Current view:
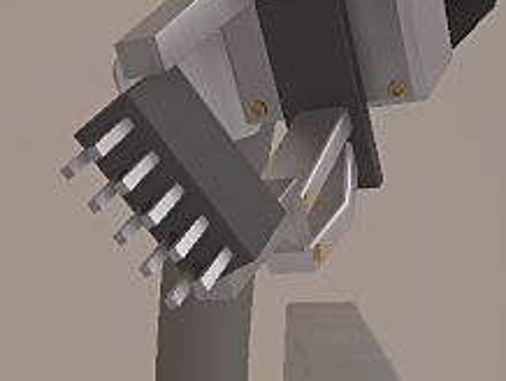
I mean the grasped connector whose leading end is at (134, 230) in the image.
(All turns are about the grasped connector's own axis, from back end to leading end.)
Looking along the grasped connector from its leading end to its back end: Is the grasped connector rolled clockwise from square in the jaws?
No

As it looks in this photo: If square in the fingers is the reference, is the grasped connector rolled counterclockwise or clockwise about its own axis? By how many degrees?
Counterclockwise, 22 degrees

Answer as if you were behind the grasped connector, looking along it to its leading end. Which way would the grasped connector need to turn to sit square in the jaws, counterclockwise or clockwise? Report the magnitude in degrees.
Counterclockwise, 22 degrees

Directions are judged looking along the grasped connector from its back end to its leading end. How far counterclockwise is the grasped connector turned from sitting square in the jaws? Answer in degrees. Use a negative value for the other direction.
-22
